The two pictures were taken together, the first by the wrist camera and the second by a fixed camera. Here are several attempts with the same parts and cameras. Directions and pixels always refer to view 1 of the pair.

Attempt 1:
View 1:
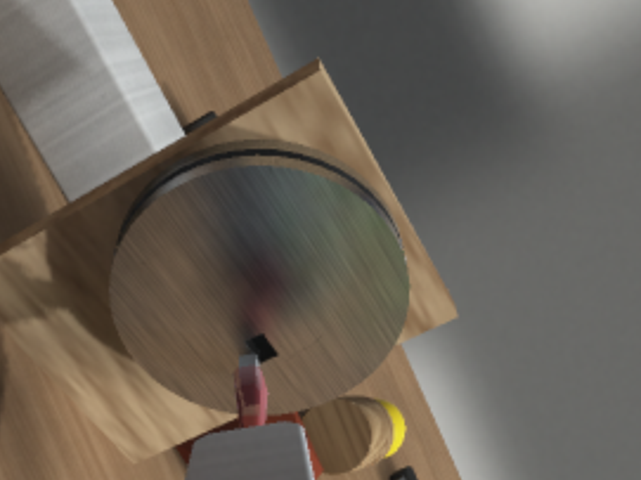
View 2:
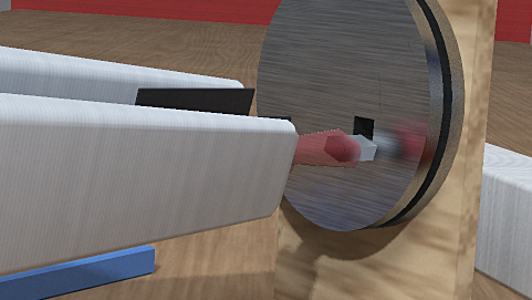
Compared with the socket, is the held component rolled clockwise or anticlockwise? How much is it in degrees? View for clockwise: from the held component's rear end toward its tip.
Clockwise, 18.5 deg
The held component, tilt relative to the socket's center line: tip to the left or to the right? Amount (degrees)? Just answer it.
Left, 0.6 deg
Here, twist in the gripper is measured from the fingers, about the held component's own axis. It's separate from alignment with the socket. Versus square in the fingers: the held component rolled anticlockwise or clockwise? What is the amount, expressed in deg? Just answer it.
0.0 deg
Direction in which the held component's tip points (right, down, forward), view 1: [-0.03, -0.70, 0.71]

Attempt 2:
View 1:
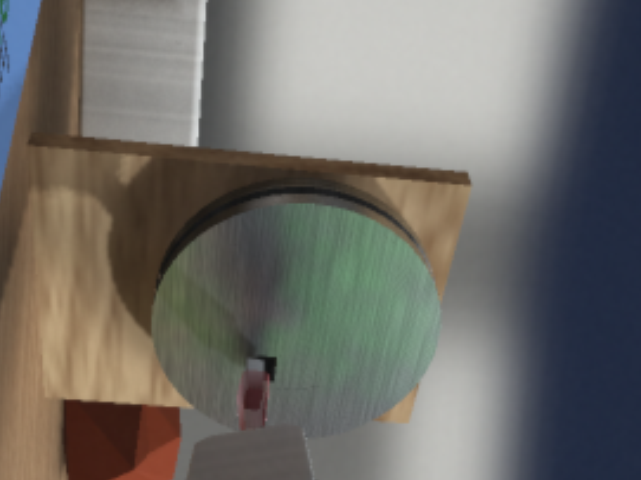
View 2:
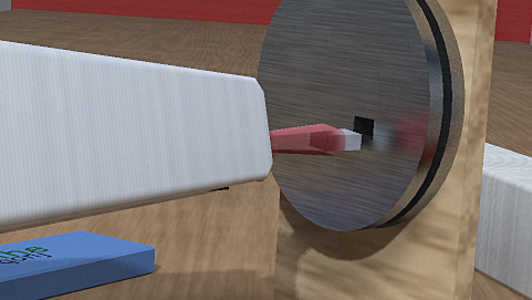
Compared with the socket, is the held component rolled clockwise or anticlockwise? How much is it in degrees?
Clockwise, 4.8 deg
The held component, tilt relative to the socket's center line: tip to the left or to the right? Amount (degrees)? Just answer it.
0.0 deg
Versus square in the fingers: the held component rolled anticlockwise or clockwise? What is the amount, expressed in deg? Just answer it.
Clockwise, 22.6 deg
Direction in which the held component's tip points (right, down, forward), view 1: [-0.01, -0.68, 0.73]

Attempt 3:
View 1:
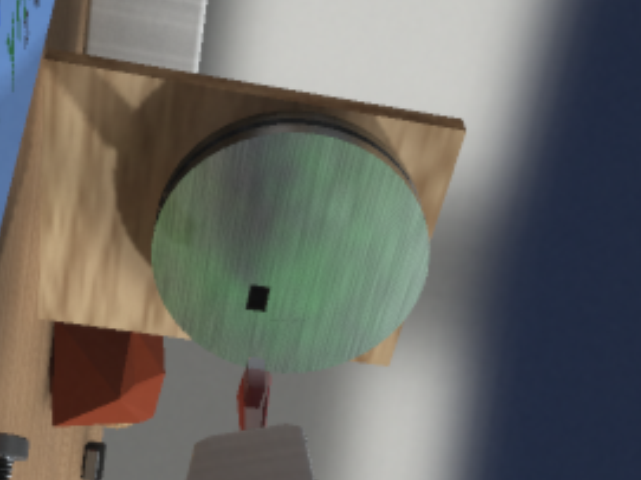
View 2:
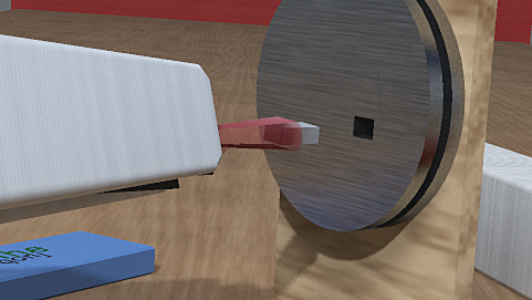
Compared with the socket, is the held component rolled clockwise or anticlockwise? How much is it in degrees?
Clockwise, 3.0 deg
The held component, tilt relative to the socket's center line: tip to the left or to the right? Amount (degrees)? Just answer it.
Right, 0.4 deg
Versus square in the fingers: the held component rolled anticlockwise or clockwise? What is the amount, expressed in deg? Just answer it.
Clockwise, 25.1 deg
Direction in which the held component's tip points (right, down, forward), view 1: [0.00, -0.69, 0.72]

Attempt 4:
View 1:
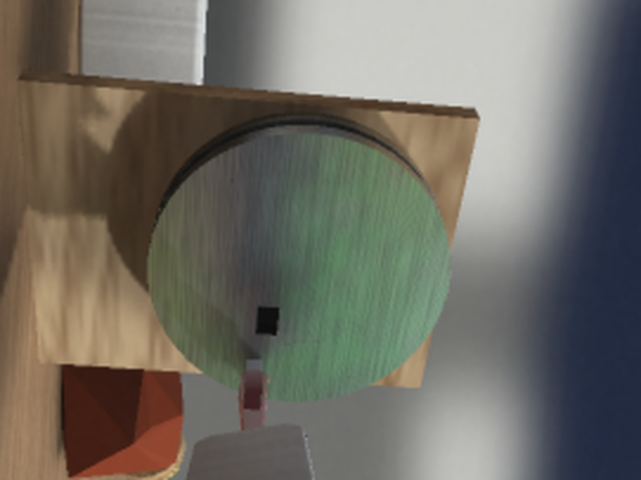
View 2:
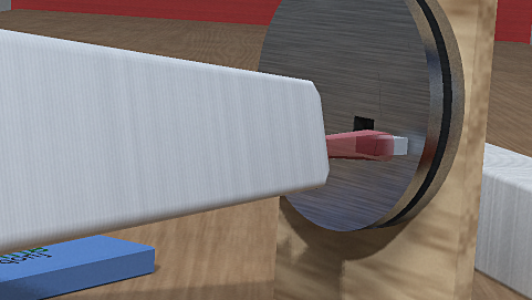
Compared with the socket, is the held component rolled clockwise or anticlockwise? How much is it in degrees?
Anticlockwise, 0.9 deg
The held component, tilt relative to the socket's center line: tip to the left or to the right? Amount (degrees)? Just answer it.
Left, 0.5 deg
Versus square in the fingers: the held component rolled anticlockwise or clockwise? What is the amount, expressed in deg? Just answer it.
Clockwise, 16.0 deg
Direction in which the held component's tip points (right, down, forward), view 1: [-0.01, -0.68, 0.73]

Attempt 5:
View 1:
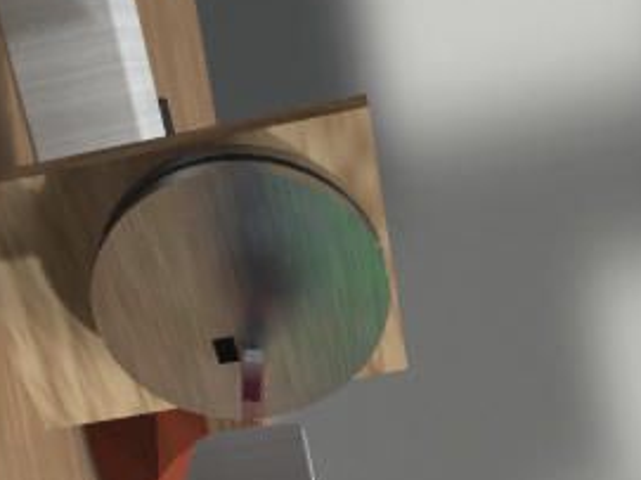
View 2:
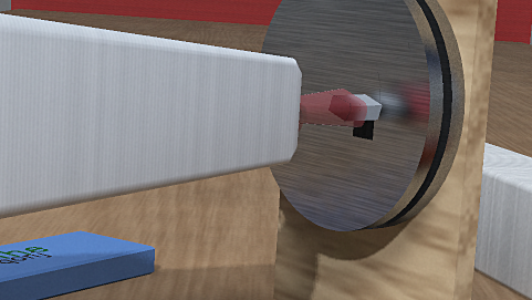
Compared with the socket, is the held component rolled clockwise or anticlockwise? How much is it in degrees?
Clockwise, 18.2 deg
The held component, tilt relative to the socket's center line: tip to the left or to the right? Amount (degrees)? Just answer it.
Left, 0.2 deg
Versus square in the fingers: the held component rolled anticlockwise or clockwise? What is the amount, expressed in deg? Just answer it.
Clockwise, 18.2 deg
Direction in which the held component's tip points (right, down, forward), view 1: [-0.01, -0.73, 0.69]
